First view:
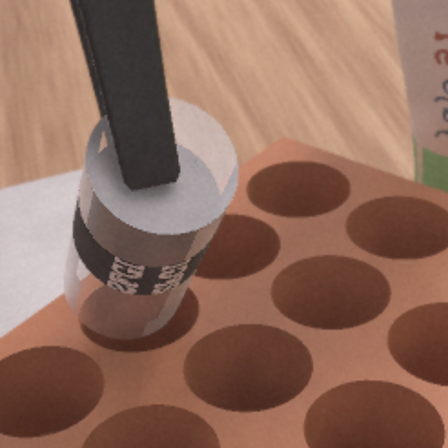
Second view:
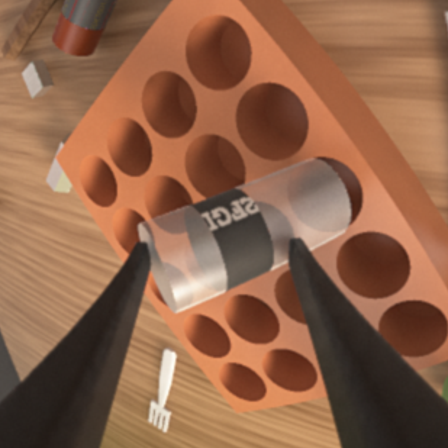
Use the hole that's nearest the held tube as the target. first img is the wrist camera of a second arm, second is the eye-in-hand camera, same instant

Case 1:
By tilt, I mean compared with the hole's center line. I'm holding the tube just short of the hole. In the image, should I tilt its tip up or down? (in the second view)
Down

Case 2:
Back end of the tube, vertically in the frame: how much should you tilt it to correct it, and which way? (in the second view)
11.0°, up

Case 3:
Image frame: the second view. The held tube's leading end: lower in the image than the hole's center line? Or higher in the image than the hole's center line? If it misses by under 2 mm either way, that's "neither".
higher

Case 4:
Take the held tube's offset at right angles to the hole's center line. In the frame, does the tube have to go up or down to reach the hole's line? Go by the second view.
It has to go down in the frame.

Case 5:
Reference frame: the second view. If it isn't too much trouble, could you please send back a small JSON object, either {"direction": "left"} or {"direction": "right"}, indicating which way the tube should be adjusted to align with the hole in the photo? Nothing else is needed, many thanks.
{"direction": "left"}

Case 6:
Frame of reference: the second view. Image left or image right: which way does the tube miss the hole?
Image right

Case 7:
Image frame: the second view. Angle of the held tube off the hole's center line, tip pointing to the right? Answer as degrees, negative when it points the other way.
31.6
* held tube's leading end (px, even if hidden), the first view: (122, 284)
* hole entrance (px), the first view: (139, 311)
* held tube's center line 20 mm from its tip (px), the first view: (135, 247)
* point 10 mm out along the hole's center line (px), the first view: (134, 274)
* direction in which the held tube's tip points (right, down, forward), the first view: [-0.21, 0.34, 0.92]
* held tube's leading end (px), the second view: (325, 196)
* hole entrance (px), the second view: (324, 195)
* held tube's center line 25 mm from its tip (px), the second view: (256, 227)
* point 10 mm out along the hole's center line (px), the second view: (314, 207)
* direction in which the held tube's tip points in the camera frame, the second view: [0.91, -0.30, 0.30]
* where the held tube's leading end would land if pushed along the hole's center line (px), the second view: (330, 189)
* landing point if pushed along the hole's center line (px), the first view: (126, 307)

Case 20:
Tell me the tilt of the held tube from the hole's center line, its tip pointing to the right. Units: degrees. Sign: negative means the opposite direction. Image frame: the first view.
-9.9

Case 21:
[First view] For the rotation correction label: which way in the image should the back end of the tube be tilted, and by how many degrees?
Left, 9.9°

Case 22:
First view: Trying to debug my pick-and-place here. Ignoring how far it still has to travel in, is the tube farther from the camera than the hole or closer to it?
Farther

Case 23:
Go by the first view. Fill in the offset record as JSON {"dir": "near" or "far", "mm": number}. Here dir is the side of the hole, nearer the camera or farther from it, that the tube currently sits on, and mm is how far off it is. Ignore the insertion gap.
{"dir": "far", "mm": 2}
